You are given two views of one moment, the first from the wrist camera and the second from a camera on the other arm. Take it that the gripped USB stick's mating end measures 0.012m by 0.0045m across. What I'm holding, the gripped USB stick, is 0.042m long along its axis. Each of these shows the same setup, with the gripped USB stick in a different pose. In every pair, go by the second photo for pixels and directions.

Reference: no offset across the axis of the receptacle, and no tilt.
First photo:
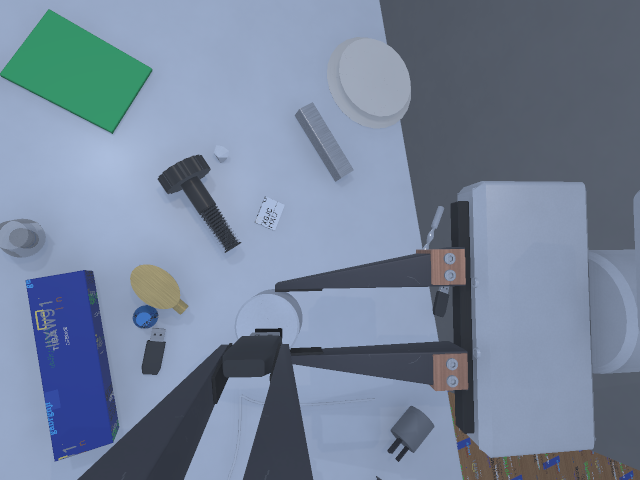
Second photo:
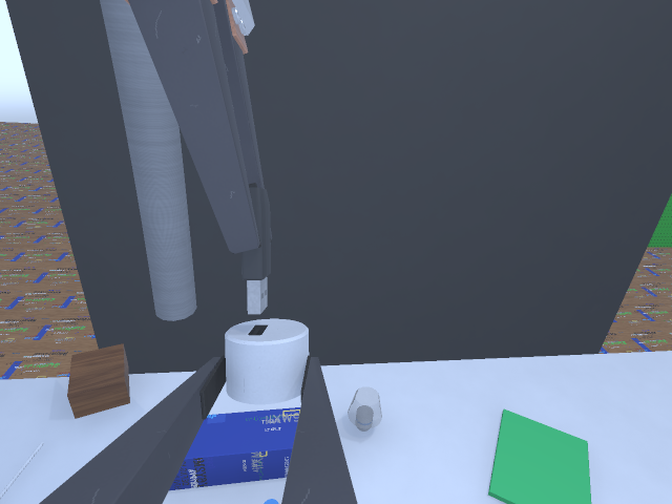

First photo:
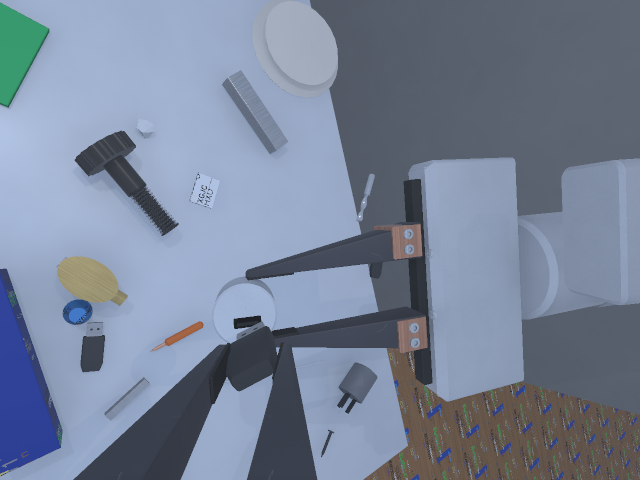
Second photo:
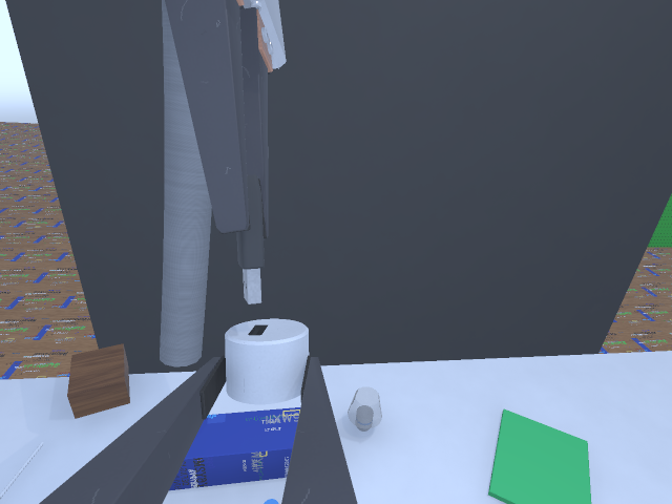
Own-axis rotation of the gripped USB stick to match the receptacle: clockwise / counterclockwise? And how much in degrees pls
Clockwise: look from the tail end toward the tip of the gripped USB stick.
clockwise, 21°
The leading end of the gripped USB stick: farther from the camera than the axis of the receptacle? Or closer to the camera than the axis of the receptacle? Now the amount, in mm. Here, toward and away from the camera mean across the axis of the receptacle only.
closer, 1 mm
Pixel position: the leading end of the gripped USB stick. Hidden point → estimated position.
(252, 300)
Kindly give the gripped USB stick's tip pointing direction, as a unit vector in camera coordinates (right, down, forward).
[0.03, 1.00, 0.08]

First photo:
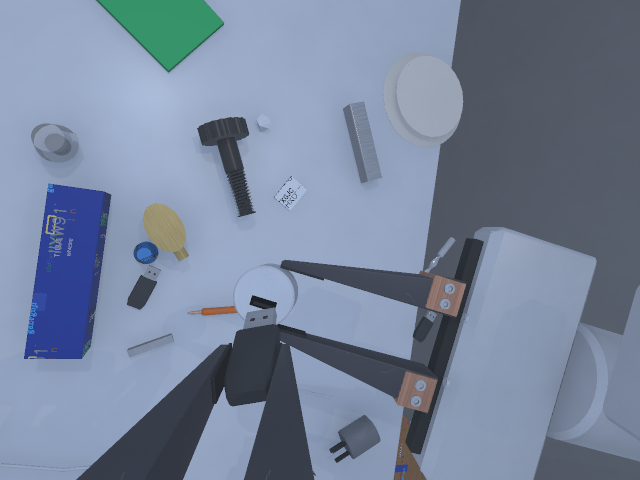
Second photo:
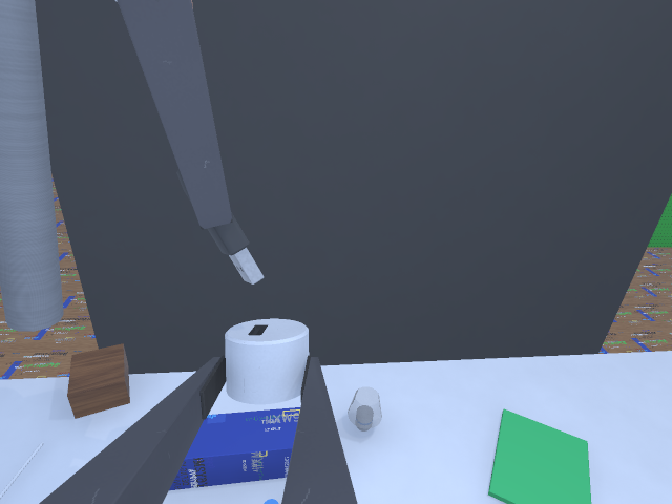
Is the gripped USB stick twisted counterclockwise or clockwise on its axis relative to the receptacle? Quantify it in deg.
counterclockwise, 28°
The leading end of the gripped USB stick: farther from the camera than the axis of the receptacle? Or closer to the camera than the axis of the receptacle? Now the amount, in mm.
closer, 3 mm
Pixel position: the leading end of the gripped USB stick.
(254, 279)
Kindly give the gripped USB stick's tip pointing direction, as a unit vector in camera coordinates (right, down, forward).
[0.44, 0.86, 0.26]

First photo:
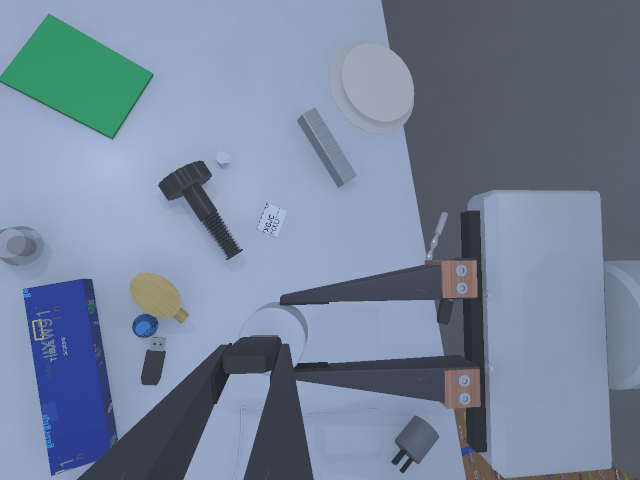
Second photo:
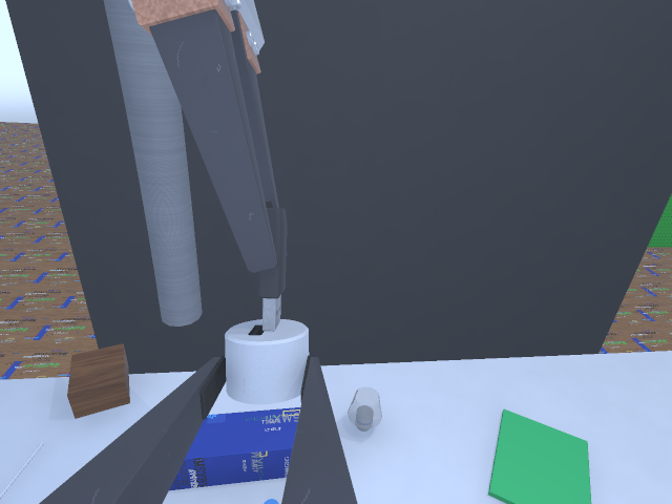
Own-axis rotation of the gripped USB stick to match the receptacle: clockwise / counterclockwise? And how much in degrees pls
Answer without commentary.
0°
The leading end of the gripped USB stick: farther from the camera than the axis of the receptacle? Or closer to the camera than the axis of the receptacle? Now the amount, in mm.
farther, 3 mm
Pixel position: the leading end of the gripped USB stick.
(271, 325)
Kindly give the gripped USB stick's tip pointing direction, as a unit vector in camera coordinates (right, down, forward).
[-0.05, 0.99, 0.11]

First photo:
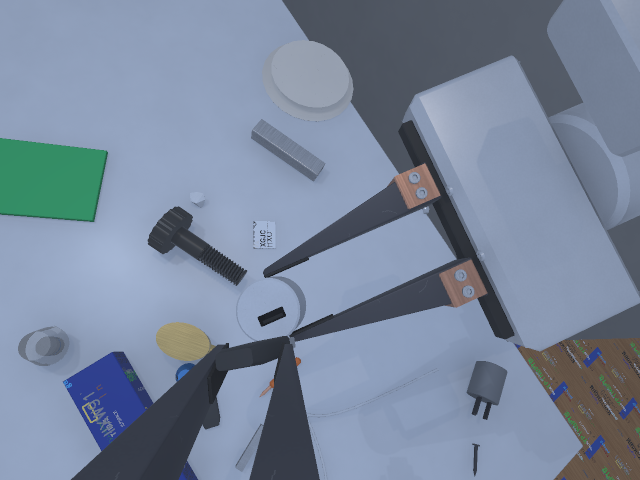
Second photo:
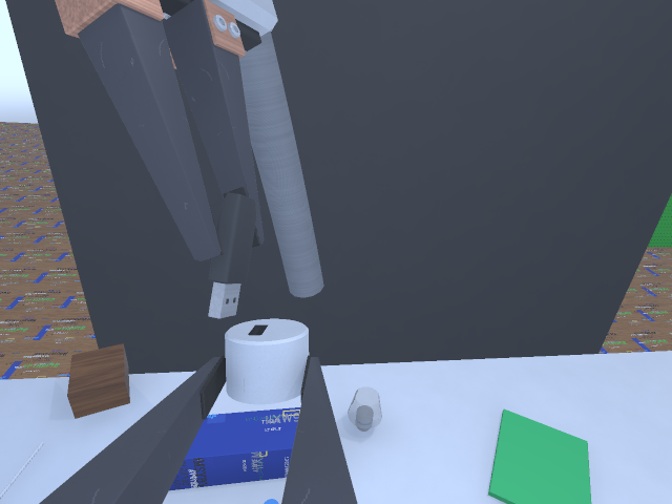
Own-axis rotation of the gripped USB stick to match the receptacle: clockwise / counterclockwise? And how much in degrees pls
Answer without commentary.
counterclockwise, 12°
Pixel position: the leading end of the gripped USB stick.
(222, 315)
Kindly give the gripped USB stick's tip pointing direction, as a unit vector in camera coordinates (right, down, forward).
[-0.15, 0.99, -0.03]

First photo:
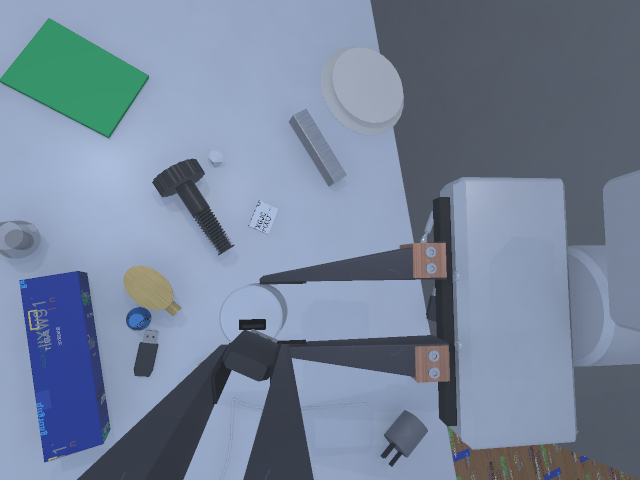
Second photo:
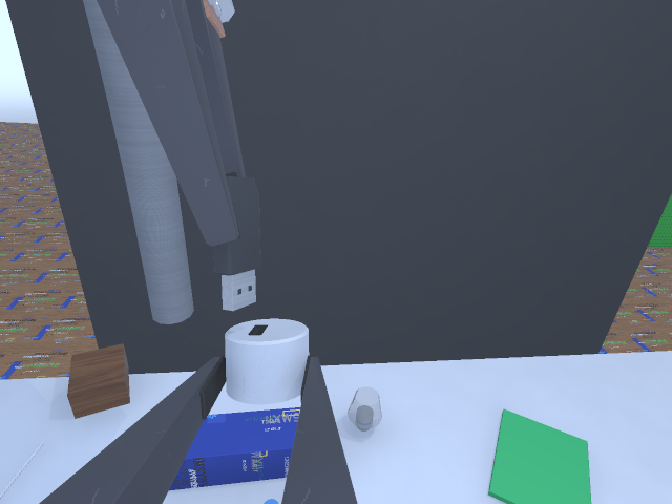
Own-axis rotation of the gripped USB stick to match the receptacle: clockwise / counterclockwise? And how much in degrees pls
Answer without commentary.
counterclockwise, 24°
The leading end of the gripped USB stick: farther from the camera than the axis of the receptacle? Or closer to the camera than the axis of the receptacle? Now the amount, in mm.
closer, 5 mm
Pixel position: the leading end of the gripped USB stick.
(239, 305)
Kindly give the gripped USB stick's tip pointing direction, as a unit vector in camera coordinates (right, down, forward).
[0.00, 0.99, 0.13]
